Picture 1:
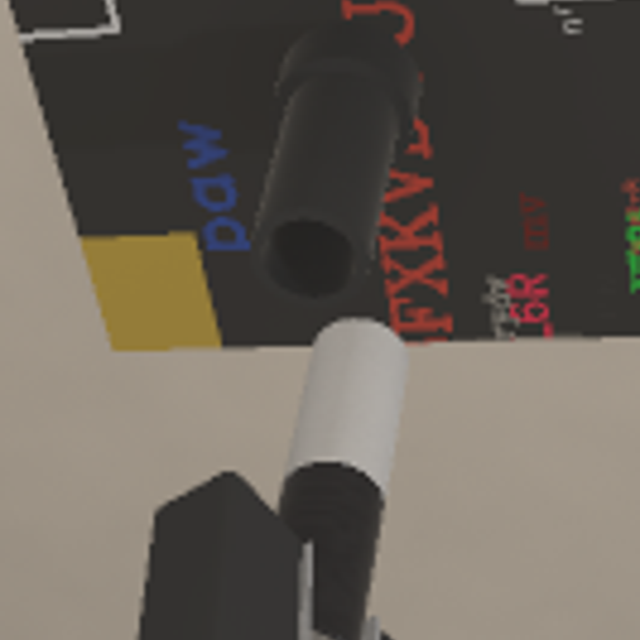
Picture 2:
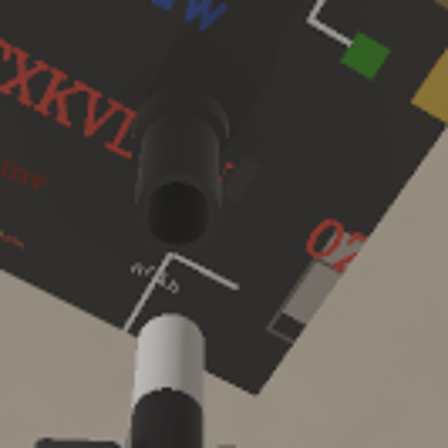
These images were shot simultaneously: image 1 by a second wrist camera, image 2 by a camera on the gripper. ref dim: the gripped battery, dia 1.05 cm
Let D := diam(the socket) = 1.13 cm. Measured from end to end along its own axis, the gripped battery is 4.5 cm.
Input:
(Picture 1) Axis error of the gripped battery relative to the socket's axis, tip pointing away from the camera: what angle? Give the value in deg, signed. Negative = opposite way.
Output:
0
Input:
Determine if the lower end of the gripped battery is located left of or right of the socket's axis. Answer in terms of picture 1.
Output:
right
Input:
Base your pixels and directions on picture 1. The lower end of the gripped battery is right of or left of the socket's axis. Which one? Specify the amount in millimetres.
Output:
right, 8.0 mm
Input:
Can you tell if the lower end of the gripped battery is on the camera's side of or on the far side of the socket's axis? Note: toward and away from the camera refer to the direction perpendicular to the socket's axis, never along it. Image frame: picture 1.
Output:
camera's side
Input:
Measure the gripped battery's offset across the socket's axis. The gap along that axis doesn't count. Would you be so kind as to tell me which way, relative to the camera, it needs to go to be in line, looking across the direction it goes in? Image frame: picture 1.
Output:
Away from the camera
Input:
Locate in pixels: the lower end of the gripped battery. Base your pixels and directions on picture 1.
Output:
[360, 355]
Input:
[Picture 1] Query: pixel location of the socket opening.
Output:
[309, 259]
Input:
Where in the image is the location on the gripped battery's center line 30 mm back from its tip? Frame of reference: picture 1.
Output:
[321, 554]
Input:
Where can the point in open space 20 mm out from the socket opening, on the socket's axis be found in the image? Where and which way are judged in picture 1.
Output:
[283, 368]
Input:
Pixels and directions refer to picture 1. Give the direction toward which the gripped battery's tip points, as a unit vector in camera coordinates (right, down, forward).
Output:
[0.15, -0.76, 0.63]
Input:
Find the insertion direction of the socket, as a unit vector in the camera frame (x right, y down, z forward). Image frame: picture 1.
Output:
[0.15, -0.76, 0.63]
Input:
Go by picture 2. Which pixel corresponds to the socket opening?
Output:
[177, 214]
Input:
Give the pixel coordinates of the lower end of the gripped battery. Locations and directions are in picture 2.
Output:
[170, 342]
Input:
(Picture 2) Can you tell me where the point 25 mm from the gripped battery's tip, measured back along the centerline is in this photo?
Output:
[166, 428]
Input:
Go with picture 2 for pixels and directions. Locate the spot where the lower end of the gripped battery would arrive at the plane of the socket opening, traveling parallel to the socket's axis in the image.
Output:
[174, 274]
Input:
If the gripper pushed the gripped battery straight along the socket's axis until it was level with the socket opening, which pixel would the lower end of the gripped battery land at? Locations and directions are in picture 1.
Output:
[387, 220]
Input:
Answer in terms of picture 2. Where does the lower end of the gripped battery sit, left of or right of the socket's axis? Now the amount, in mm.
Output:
left, 0.1 mm
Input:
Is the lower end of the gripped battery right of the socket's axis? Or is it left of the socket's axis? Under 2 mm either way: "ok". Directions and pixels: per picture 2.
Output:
ok
